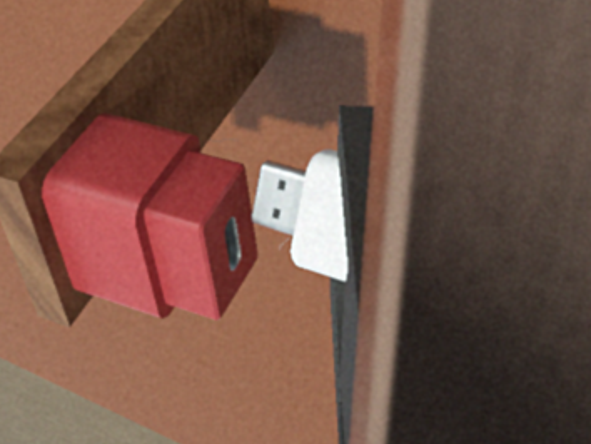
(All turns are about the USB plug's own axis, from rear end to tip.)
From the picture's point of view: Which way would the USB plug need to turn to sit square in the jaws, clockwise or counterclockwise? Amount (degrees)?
Counterclockwise, 21 degrees
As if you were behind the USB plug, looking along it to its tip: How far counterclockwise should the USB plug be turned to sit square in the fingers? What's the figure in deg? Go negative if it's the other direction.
+21
